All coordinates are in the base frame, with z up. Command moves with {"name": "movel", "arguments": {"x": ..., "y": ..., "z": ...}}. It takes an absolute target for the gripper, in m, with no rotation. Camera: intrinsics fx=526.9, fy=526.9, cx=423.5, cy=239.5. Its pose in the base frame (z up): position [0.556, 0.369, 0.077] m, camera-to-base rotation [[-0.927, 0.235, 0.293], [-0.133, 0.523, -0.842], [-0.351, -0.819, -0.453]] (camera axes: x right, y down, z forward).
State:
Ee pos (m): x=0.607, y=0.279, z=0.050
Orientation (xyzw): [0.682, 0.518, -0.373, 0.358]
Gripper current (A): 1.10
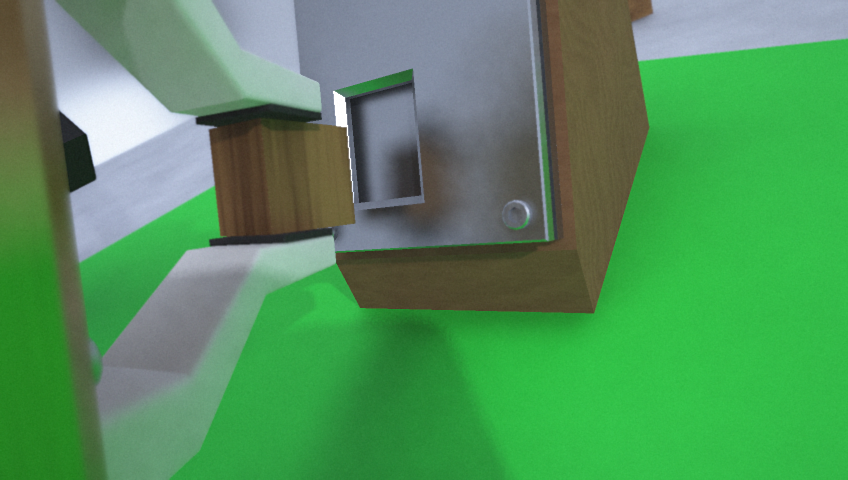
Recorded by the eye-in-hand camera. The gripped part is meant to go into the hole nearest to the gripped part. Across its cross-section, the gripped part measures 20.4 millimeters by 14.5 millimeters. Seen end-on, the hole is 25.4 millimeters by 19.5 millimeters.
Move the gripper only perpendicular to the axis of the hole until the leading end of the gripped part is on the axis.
{"name": "movel", "arguments": {"x": 0.599, "y": 0.278, "z": 0.056}}
